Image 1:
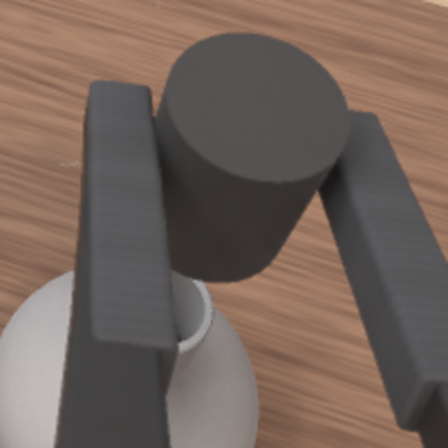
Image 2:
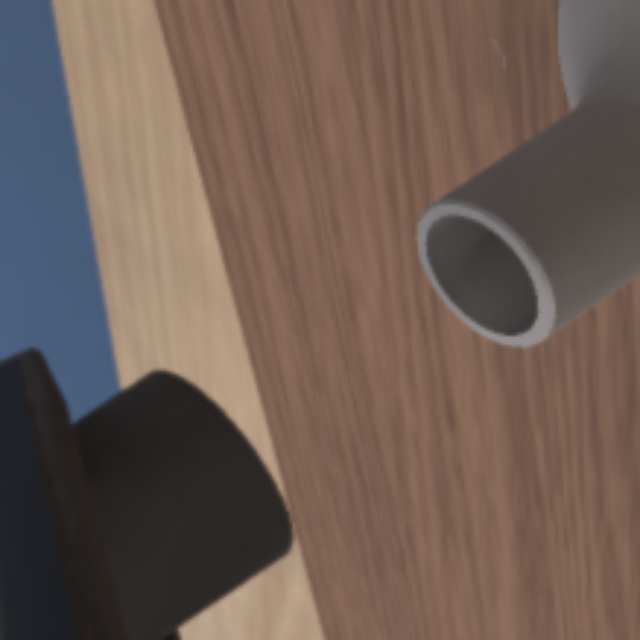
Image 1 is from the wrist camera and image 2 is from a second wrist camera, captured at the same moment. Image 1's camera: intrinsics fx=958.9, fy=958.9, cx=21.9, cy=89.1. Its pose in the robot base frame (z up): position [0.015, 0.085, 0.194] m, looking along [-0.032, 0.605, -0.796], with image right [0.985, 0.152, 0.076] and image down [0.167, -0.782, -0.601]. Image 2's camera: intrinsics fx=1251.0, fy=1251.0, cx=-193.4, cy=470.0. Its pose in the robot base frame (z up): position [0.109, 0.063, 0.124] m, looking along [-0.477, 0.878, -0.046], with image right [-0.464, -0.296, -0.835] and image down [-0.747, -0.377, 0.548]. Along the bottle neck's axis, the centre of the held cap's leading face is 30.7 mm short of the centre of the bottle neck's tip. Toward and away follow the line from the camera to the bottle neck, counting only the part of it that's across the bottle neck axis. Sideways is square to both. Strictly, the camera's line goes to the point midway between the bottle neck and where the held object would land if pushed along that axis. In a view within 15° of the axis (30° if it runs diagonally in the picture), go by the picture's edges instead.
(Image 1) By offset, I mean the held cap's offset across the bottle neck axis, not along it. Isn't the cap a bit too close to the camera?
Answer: Yes
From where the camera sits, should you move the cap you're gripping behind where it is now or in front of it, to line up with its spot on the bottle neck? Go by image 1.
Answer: Behind
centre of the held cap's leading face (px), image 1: (207, 212)
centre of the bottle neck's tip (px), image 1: (163, 304)
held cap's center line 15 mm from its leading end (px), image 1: (236, 149)
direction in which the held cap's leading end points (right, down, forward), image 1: [-0.08, 0.60, 0.80]
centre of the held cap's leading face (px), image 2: (217, 461)
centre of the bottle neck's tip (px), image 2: (479, 276)
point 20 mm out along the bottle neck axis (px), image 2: (304, 393)
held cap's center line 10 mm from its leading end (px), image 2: (127, 522)
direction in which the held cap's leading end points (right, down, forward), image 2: [0.84, -0.55, 0.05]
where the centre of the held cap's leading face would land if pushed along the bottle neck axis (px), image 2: (489, 280)
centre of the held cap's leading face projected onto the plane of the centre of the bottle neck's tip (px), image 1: (162, 310)
